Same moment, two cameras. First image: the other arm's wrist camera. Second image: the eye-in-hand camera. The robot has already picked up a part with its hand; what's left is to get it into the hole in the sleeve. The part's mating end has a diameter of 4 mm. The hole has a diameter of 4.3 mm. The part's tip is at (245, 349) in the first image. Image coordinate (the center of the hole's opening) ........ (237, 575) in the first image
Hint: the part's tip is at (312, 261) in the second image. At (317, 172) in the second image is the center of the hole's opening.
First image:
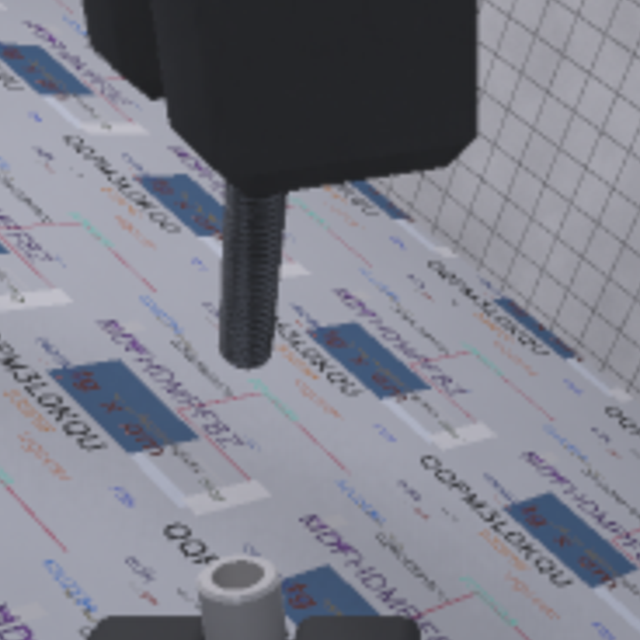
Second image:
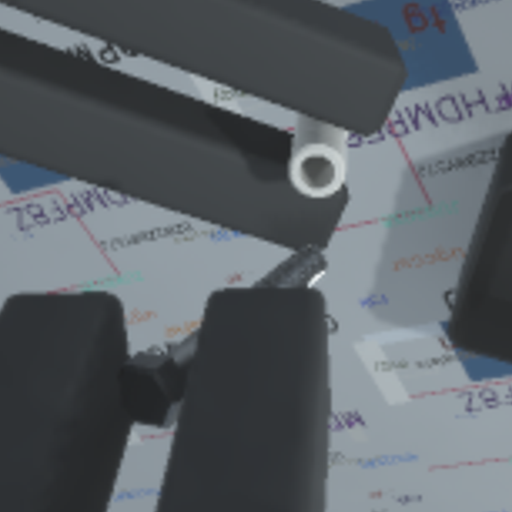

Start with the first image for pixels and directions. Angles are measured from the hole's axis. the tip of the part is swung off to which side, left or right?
left
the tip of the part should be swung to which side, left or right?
right
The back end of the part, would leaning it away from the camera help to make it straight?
Yes
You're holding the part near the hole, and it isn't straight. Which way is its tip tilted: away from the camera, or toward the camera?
away
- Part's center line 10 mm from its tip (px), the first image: (252, 250)
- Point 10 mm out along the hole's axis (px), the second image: (313, 204)
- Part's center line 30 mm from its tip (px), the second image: (150, 392)
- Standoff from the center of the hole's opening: 1.9 cm
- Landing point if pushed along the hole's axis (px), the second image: (319, 194)
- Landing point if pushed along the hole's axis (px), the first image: (271, 565)
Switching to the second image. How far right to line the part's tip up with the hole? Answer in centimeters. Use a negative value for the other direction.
-0.1
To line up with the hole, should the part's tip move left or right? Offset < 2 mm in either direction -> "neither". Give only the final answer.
neither
